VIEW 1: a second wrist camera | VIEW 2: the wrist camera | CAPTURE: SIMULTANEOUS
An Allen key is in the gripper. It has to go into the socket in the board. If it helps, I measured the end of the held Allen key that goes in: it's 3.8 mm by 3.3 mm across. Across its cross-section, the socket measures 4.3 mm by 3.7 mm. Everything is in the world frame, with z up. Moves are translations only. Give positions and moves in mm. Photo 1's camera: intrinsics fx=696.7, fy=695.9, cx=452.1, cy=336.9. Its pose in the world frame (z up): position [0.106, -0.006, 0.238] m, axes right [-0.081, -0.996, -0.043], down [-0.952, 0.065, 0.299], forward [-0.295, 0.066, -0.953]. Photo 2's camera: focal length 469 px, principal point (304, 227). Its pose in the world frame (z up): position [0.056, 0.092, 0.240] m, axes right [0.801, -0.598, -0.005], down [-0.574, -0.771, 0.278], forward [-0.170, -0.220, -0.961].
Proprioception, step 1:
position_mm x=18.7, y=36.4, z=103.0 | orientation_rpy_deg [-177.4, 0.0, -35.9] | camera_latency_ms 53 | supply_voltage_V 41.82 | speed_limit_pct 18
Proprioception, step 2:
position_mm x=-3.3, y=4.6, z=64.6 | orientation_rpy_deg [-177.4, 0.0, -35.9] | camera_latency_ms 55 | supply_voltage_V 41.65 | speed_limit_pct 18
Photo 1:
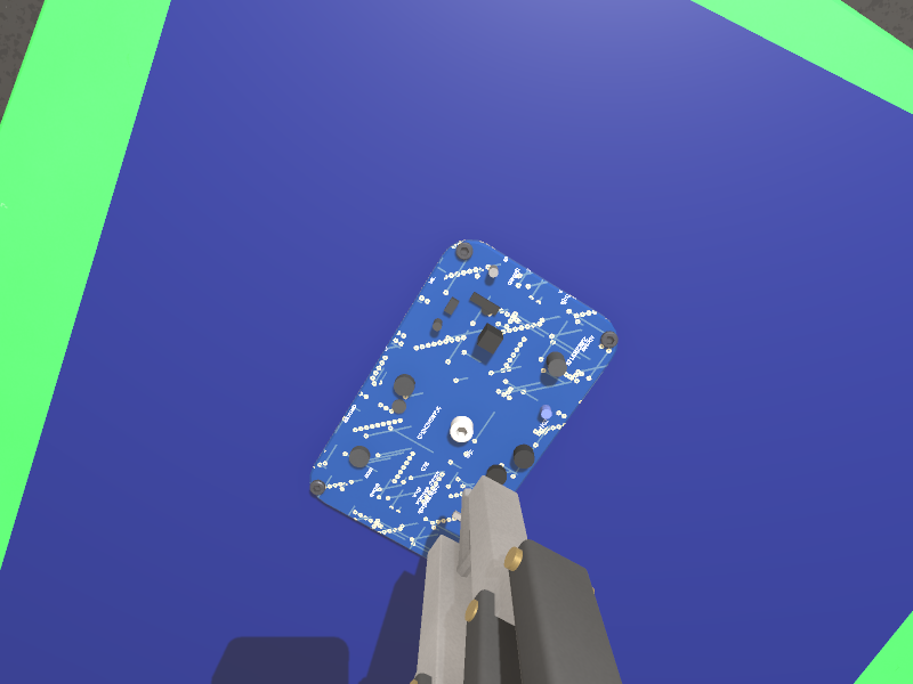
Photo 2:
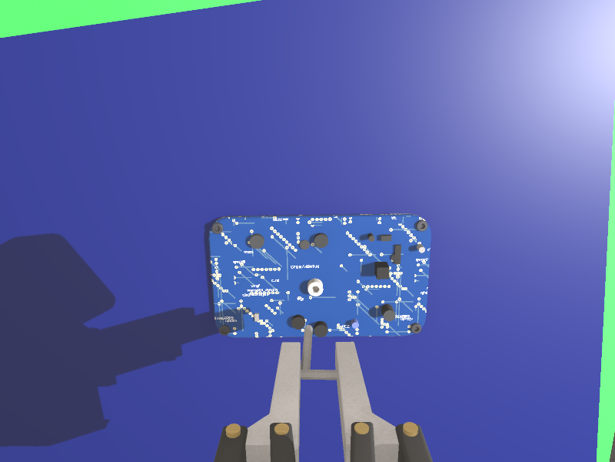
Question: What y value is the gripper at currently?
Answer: 4.6

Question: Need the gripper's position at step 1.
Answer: x=18.7, y=36.4, z=103.0

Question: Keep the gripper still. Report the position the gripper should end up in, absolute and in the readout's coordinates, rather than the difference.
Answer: x=-3.3, y=4.6, z=64.6

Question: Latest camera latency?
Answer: 55 ms
